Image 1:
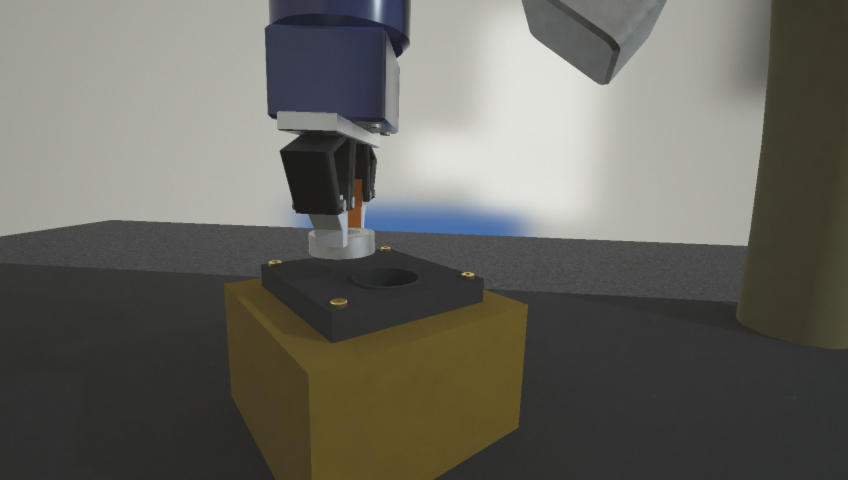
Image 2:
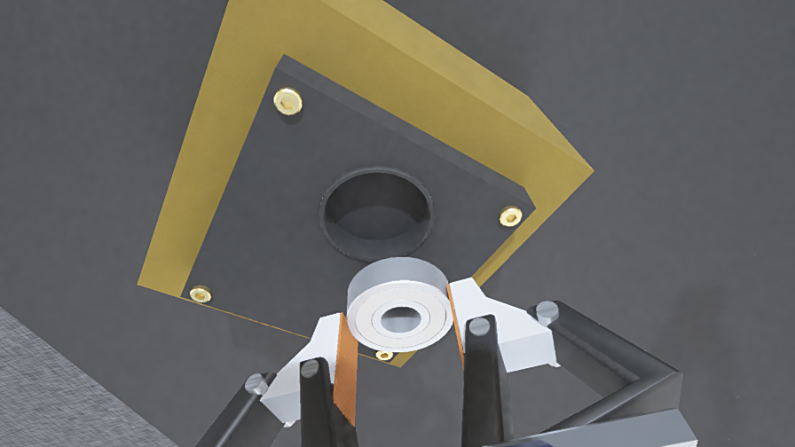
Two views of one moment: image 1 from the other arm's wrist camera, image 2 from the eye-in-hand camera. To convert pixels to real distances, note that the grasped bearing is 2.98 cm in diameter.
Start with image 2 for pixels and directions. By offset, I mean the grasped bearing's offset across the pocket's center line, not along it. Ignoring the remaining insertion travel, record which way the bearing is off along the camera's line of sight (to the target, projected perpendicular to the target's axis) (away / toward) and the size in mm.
Away, 19.8 mm
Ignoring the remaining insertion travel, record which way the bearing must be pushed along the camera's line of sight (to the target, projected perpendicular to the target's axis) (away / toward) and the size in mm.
Toward, 19.8 mm
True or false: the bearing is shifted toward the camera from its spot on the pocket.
False
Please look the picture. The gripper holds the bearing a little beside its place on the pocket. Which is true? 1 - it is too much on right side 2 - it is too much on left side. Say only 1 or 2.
1
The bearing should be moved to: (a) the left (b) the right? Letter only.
a
